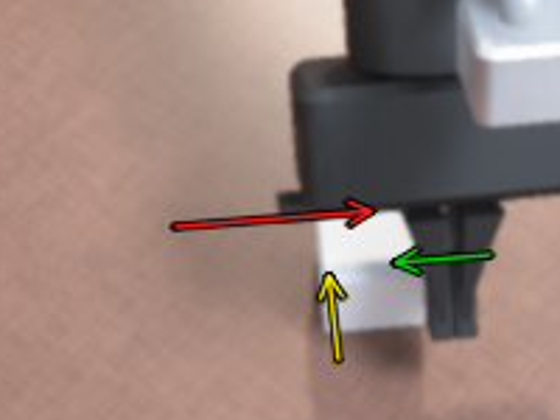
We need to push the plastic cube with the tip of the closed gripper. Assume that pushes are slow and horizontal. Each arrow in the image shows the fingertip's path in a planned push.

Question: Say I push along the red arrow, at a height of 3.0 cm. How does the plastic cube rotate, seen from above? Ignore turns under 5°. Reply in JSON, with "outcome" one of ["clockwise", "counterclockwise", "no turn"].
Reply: {"outcome": "clockwise"}

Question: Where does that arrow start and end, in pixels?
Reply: From (174, 226) to (371, 211)
